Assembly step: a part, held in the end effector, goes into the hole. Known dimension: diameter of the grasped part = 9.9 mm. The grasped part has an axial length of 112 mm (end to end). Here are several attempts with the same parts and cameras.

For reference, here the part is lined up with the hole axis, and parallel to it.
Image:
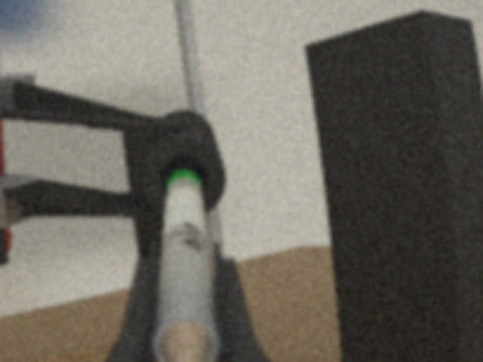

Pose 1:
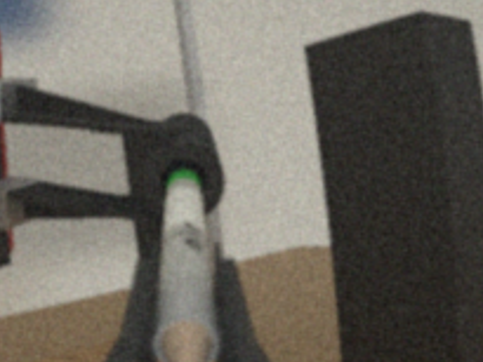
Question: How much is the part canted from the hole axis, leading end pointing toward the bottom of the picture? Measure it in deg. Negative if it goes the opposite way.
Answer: 0
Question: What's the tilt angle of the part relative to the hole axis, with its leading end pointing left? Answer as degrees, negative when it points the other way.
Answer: 0
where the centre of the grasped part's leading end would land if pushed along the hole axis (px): (183, 177)
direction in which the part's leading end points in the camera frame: [0.00, -0.28, 0.96]

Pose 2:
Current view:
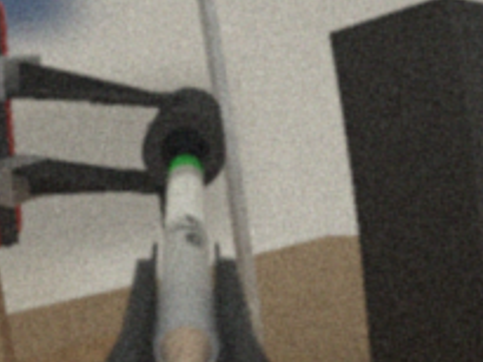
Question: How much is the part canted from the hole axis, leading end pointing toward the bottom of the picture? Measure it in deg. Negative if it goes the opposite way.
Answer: -2
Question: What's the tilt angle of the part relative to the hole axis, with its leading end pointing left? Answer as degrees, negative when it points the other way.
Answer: 2
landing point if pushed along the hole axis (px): (186, 164)
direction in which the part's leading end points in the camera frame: [0.00, -0.33, 0.94]

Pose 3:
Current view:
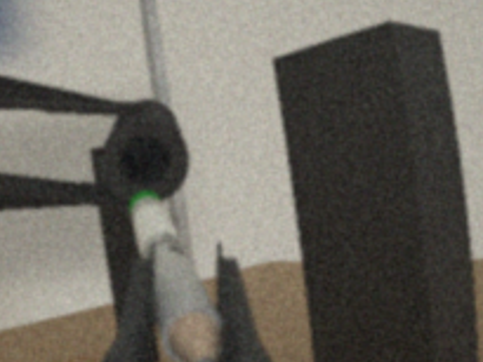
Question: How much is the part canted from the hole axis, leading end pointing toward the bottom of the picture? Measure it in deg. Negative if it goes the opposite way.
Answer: 3
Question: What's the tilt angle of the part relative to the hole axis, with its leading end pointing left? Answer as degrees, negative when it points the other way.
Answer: 5
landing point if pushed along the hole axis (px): (145, 206)
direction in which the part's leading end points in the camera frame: [-0.14, -0.20, 0.97]

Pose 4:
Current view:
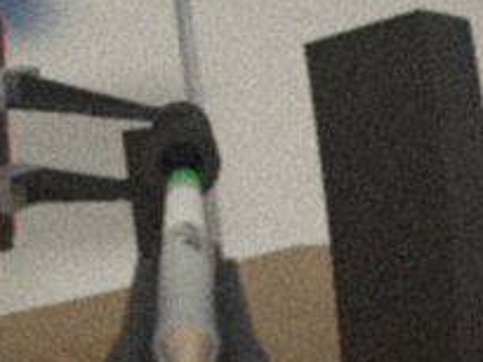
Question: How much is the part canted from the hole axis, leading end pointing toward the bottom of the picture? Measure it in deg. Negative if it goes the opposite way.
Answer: 0
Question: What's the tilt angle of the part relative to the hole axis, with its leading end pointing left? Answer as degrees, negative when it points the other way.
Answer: 0
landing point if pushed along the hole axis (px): (183, 170)
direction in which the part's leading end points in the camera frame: [0.00, -0.28, 0.96]

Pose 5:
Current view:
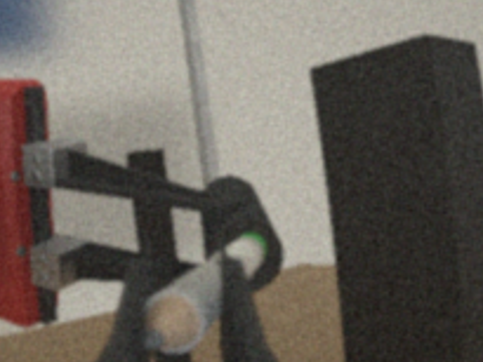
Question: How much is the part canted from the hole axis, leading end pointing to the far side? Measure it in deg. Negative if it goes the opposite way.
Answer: 16
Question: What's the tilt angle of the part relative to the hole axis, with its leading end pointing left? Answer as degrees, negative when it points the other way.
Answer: -9
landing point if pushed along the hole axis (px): (246, 233)
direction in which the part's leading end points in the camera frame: [0.23, -0.04, 0.97]

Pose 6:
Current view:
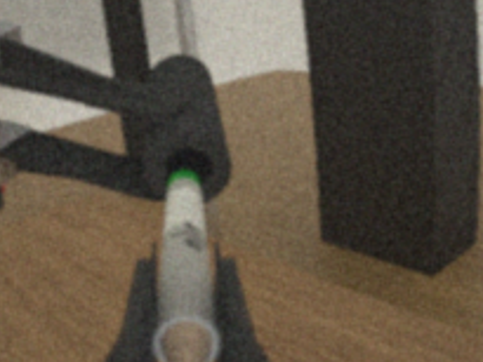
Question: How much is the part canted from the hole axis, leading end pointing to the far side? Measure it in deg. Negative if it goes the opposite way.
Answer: 17
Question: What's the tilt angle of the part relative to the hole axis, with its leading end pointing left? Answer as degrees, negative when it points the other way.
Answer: -1
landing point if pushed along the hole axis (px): (183, 177)
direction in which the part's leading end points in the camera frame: [0.00, -0.28, 0.96]

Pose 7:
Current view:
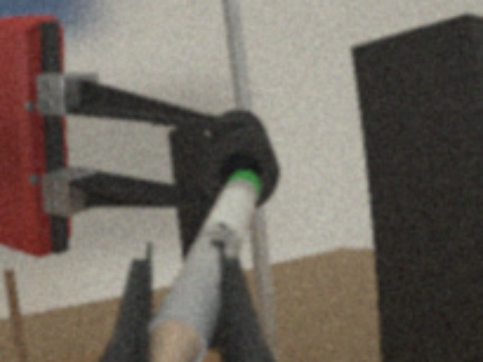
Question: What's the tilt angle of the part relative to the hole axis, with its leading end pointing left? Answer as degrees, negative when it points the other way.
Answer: -8
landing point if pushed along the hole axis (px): (242, 168)
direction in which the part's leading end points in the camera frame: [0.20, -0.28, 0.94]
